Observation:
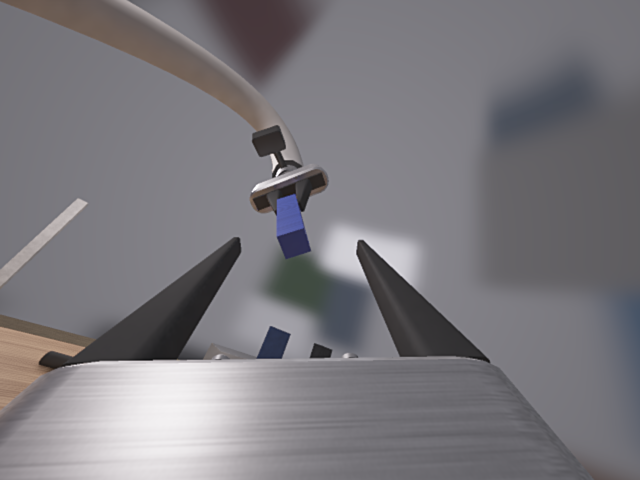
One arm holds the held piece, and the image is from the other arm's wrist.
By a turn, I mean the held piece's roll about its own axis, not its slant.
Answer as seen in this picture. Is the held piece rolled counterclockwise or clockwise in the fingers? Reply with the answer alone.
Clockwise
